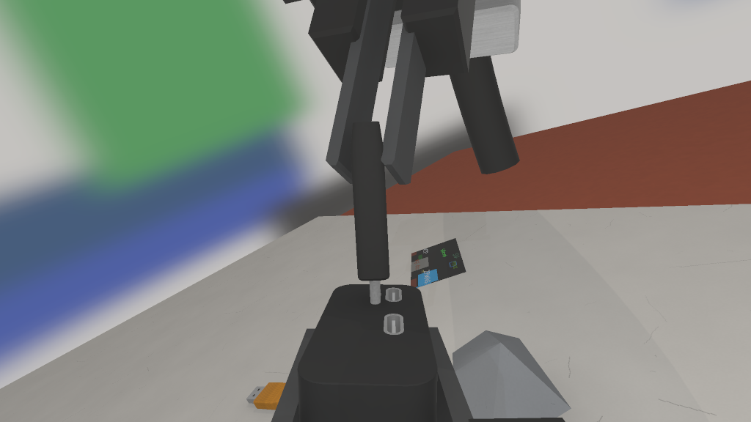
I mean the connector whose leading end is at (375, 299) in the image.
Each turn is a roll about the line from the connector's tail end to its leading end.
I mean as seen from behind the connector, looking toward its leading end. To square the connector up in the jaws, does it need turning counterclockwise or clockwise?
Clockwise
